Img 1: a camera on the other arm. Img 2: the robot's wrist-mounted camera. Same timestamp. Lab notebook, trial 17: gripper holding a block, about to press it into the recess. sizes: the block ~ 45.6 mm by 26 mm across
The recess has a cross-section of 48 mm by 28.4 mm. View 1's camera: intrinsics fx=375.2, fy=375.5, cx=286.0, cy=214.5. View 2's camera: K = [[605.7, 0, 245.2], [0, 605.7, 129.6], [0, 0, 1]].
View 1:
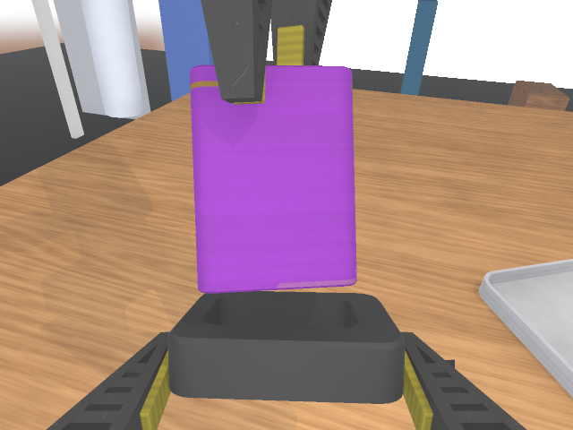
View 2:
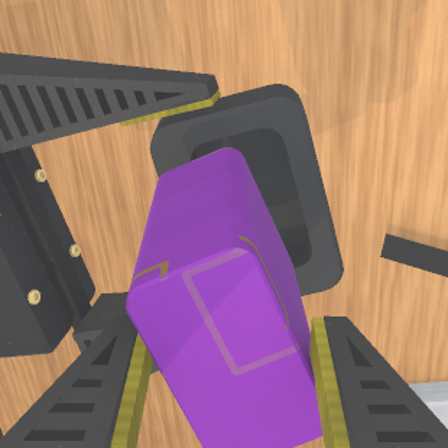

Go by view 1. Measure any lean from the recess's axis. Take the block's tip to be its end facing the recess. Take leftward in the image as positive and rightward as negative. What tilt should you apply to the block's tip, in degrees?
2°

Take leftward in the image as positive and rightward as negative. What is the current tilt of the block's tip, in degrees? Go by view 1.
-2°

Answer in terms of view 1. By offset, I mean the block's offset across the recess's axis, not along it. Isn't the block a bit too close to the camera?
Yes

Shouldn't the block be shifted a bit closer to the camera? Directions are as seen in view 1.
No

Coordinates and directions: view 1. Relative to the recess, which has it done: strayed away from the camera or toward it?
toward

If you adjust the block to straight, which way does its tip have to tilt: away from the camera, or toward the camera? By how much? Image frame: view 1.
Away from the camera, 3 degrees

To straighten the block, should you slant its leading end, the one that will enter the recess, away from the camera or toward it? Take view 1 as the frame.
away

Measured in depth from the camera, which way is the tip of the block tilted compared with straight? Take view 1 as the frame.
Toward the camera

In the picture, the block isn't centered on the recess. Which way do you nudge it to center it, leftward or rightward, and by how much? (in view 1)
Rightward, 1.6 mm

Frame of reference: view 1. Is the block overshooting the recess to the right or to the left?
left

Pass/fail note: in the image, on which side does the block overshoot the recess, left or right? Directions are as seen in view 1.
Left
